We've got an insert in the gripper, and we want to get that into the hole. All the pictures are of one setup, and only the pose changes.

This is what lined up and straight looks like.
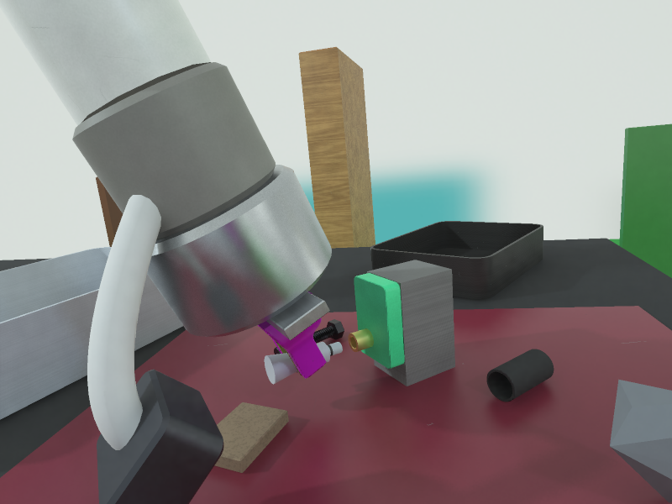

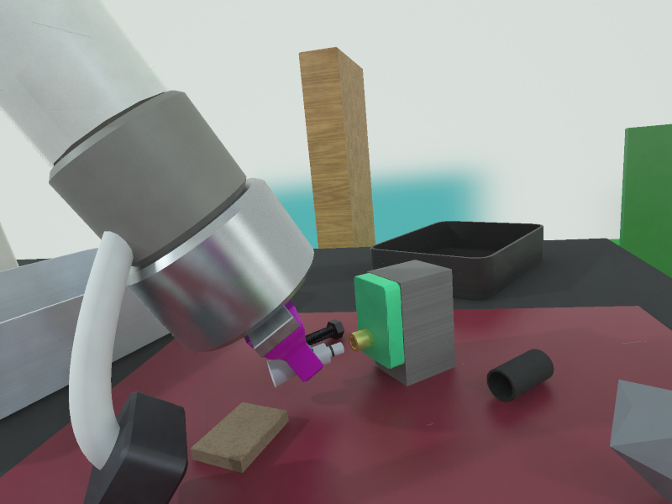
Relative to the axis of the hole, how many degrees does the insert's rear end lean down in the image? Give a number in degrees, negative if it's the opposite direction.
2.4
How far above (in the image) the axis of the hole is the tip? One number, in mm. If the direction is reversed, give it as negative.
-0.5
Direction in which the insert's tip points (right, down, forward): [0.92, -0.28, 0.28]

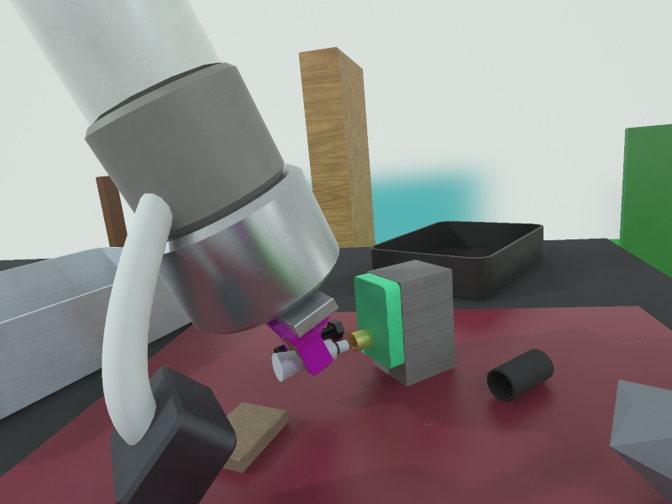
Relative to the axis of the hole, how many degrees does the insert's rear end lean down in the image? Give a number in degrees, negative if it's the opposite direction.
0.0
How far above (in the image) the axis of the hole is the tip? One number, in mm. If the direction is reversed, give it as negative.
0.0
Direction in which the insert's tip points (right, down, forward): [0.87, -0.18, 0.46]

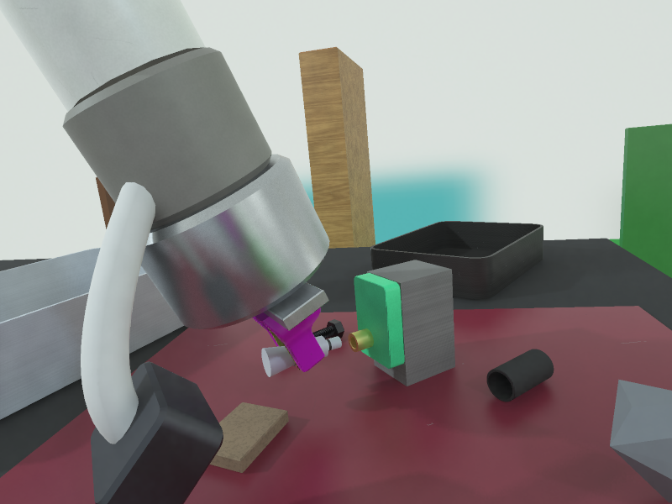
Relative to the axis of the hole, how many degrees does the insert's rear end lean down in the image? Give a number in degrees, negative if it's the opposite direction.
-1.6
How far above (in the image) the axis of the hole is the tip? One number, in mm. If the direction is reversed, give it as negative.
2.9
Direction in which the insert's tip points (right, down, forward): [0.89, -0.17, 0.42]

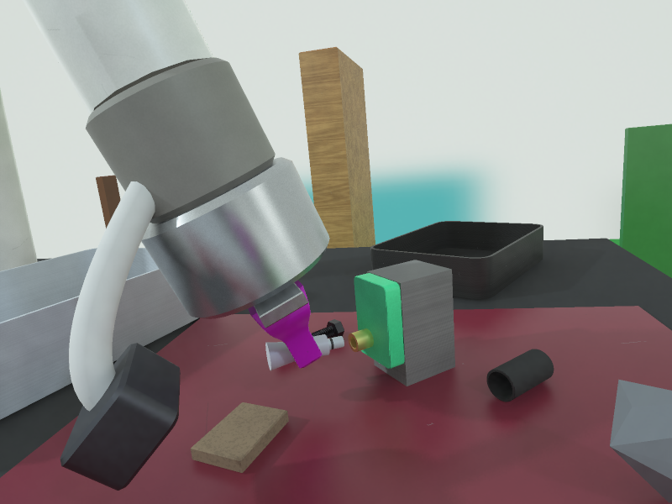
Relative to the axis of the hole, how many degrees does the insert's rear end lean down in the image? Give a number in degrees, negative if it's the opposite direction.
-6.0
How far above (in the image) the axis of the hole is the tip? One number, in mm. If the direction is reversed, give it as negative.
2.5
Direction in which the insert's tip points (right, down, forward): [0.95, -0.13, 0.29]

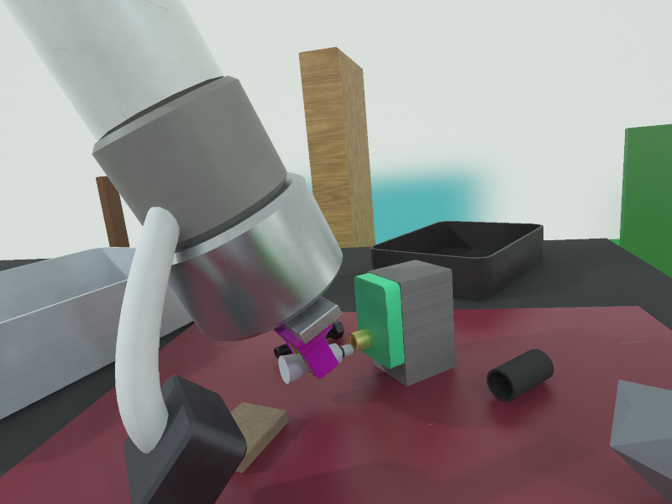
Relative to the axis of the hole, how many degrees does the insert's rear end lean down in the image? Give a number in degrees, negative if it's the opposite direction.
-1.0
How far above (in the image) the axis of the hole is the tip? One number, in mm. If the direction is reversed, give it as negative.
-3.0
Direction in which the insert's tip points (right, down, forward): [0.87, -0.16, 0.47]
